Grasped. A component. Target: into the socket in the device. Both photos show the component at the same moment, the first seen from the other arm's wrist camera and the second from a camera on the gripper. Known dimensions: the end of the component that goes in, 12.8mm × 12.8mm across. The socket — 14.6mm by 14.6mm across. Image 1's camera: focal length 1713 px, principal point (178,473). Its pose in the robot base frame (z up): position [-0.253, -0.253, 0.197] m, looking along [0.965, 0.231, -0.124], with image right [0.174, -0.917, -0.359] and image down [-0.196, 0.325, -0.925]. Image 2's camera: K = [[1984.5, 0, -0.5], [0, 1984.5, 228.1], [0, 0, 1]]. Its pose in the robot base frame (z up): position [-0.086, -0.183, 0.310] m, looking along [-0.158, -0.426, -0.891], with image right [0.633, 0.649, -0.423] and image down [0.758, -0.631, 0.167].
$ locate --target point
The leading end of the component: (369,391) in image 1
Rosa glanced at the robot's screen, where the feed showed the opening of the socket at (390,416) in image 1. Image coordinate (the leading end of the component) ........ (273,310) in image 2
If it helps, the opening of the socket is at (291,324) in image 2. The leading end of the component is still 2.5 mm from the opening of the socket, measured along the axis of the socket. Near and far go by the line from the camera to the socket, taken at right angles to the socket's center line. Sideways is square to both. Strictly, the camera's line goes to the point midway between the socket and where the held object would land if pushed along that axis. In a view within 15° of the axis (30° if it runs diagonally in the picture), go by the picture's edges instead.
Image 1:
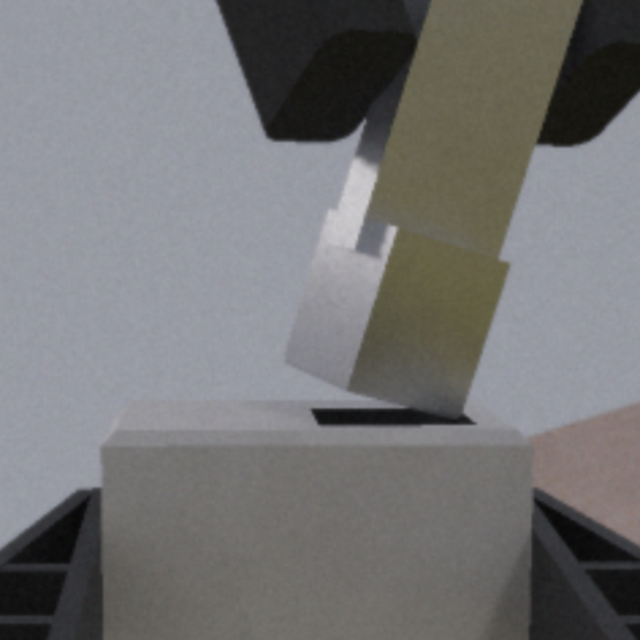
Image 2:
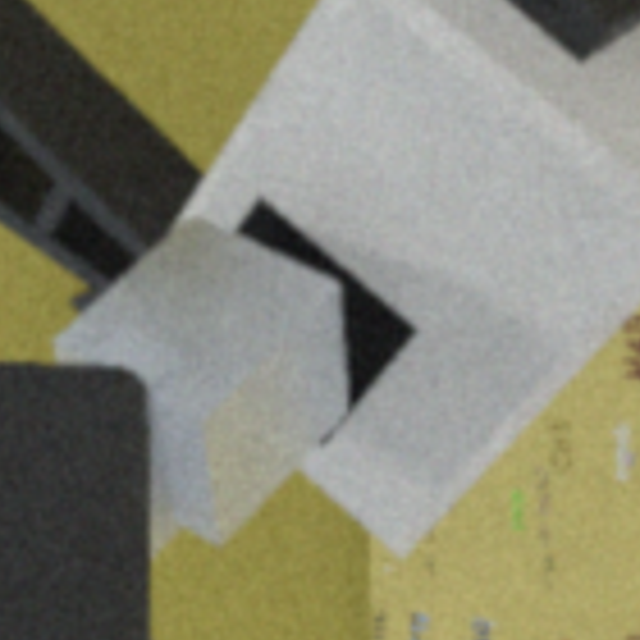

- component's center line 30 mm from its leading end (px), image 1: (467,79)
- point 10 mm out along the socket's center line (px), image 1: (391,311)
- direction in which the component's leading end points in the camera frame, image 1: [-0.29, 0.95, 0.15]
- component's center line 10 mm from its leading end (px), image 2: (185,397)
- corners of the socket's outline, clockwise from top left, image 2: (259,194), (419,330), (321,448), (174,319)
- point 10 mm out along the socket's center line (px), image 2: (220,390)
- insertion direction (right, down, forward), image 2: [0.59, -0.42, 0.69]
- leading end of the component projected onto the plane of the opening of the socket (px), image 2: (290,294)
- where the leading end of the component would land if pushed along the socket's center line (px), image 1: (369,418)
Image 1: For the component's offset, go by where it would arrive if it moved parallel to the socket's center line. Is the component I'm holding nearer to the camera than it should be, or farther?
It's nearer than it should be.
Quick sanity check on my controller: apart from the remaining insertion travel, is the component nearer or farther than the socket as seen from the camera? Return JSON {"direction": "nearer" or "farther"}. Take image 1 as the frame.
{"direction": "nearer"}
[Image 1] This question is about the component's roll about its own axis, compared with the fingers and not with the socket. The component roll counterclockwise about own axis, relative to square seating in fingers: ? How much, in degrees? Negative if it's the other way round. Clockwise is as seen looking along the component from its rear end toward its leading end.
-1
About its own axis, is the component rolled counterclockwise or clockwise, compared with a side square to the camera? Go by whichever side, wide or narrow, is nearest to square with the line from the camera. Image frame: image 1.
counterclockwise
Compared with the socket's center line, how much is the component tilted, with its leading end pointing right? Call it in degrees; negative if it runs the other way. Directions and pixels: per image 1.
-17
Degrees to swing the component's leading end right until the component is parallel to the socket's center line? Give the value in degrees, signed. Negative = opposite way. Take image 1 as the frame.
17
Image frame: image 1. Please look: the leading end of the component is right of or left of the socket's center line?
left
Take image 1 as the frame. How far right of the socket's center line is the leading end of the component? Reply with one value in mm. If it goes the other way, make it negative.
-2.0
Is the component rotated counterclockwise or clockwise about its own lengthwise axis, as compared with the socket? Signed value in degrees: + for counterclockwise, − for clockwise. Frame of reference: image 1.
26
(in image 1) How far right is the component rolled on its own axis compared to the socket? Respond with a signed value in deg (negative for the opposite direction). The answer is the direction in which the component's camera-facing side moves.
26
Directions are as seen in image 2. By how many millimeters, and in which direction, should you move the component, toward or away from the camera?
2.0 mm away from the camera
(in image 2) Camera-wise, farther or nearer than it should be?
Nearer
